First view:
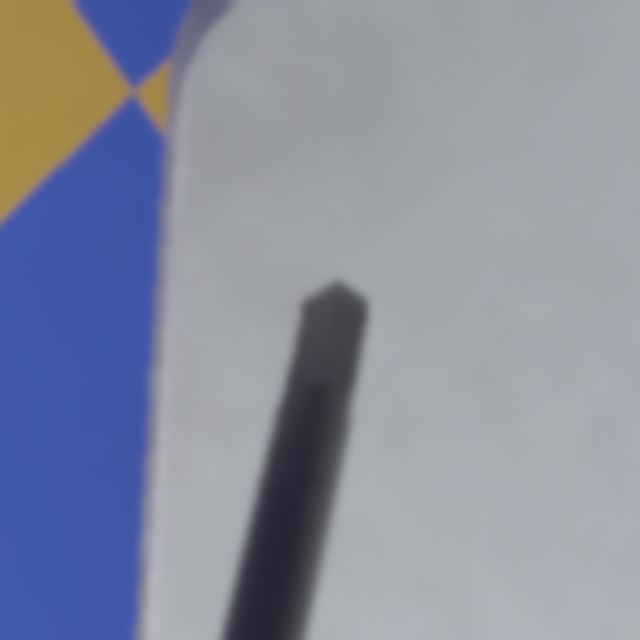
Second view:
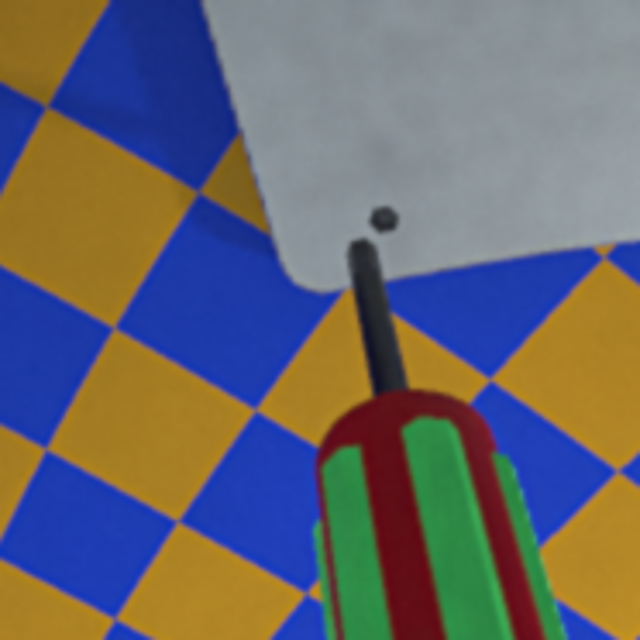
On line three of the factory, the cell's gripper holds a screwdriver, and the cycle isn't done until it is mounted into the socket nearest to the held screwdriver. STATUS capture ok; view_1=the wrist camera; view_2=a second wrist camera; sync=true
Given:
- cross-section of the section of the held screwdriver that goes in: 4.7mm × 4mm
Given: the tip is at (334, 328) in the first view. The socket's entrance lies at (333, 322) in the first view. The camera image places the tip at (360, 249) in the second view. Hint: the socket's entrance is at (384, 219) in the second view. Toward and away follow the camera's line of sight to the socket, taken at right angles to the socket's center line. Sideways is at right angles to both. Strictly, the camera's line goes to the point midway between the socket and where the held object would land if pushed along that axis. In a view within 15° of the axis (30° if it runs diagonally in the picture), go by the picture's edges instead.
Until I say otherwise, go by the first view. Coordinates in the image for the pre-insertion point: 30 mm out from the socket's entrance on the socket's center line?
(387, 523)
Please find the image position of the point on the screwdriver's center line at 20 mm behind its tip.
(290, 519)
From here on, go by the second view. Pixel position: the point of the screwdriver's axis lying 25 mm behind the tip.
(378, 334)
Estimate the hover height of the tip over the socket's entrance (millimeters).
9.5
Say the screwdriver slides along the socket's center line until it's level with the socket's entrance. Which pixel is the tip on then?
(367, 230)
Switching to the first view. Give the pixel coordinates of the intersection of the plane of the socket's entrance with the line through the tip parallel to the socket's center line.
(318, 271)
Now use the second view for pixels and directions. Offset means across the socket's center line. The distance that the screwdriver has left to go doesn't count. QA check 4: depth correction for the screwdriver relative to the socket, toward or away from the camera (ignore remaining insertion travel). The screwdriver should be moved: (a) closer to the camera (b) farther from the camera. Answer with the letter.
a
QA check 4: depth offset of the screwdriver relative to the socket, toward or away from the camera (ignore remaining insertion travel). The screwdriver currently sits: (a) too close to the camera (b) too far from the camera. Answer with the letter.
b
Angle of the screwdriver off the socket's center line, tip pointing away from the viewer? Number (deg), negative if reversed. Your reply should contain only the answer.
-5.4
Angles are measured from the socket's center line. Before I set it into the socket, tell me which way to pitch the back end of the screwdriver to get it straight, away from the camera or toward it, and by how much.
Toward the camera by 5.4°
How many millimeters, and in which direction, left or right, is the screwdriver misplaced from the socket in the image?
1.9 mm, left
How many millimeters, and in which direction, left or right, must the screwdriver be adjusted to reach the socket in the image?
1.9 mm, right
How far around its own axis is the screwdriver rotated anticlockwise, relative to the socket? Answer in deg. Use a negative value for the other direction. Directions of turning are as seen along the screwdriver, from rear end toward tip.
0.0
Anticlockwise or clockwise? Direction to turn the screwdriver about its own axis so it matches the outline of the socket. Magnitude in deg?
0.0°
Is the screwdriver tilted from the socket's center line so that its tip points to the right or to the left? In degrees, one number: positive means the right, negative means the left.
-13.9
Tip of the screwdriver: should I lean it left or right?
Right.
